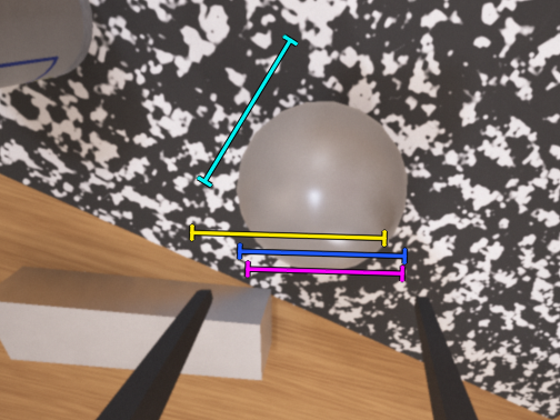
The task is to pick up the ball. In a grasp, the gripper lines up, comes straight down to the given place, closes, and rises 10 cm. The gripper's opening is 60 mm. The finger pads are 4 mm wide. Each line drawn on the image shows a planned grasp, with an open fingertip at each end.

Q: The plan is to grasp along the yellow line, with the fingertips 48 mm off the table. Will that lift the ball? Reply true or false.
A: false
